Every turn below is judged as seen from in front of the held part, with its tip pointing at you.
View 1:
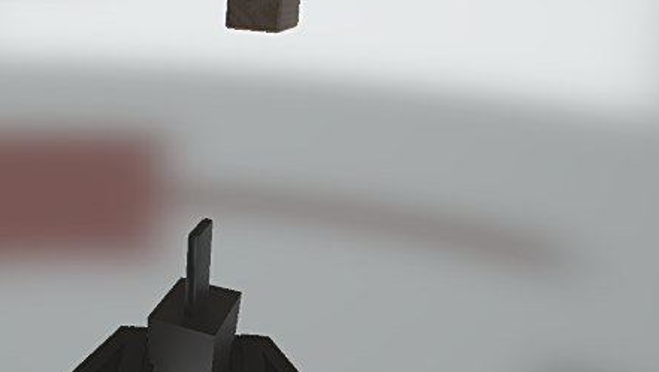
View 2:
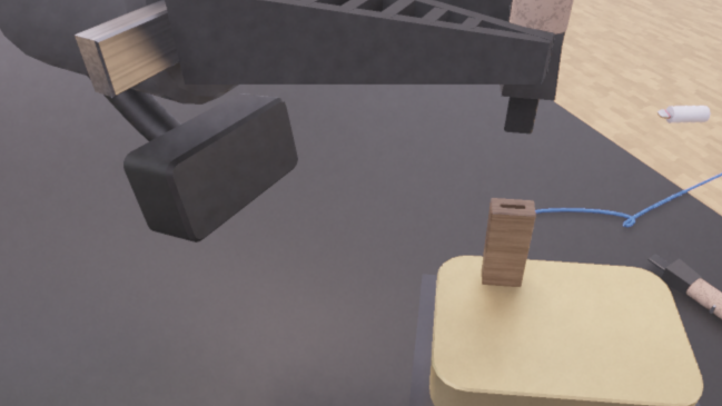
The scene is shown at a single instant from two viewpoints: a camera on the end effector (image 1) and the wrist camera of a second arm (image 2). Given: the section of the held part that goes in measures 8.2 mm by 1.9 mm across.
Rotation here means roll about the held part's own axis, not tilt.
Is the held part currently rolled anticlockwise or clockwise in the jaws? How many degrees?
clockwise, 19 degrees
